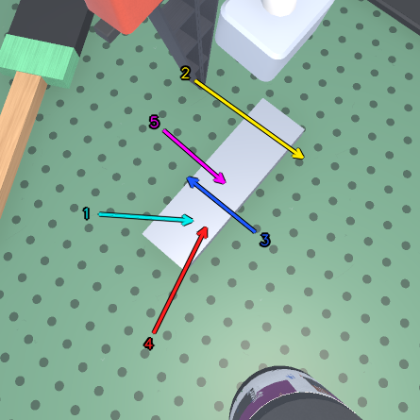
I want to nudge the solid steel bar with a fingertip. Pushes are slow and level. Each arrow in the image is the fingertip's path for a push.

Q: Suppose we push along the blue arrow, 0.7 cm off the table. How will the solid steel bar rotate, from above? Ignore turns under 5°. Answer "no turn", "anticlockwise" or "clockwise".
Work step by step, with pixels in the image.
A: The push goes from (254, 231) to (188, 178).
In the image, it goes mostly left.
The center of mass is at (225, 182).
The push's line passes below the center of mass.
Pushing left, below the center of mass, turns it clockwise.
Answer: clockwise
